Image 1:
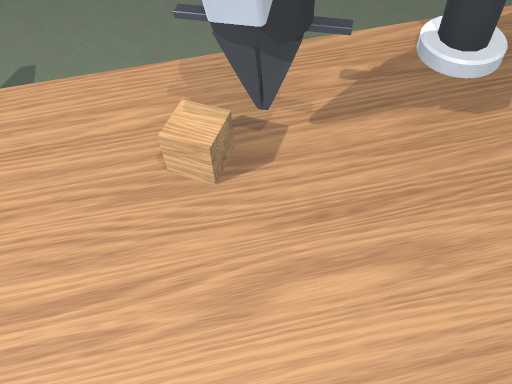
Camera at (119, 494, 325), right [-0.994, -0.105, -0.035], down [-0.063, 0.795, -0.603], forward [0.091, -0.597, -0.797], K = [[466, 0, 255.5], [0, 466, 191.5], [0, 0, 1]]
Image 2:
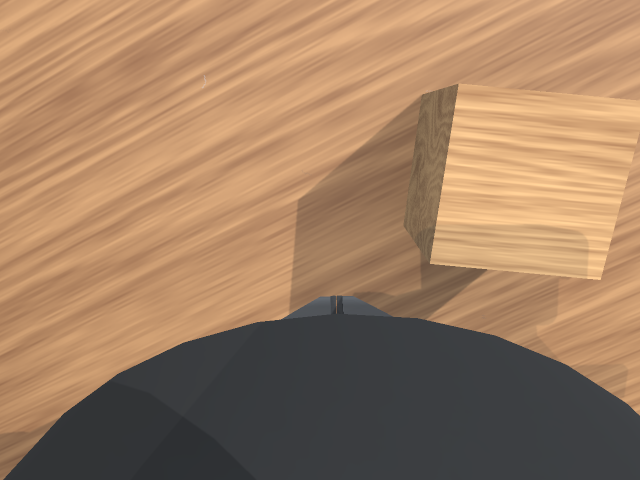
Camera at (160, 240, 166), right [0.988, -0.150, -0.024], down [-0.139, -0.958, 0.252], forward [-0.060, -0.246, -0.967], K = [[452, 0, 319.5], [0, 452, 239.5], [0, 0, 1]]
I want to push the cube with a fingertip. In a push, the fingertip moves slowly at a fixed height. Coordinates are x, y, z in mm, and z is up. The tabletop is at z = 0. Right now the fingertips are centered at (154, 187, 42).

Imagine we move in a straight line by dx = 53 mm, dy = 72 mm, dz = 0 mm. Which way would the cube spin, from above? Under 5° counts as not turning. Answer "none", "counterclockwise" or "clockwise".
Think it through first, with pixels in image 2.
The push goes from (336, 309) to (506, 16).
In image 2, it goes mostly up.
The center of mass is at (500, 176). Projected to the push's height, it's at (525, 184).
The push's line passes left of the center of mass.
Pushing up, left of the center of mass, turns it clockwise.
Answer: clockwise

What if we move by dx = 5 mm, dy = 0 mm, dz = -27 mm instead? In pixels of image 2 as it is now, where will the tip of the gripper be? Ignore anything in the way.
(348, 276)

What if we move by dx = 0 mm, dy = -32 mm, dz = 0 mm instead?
(350, 401)
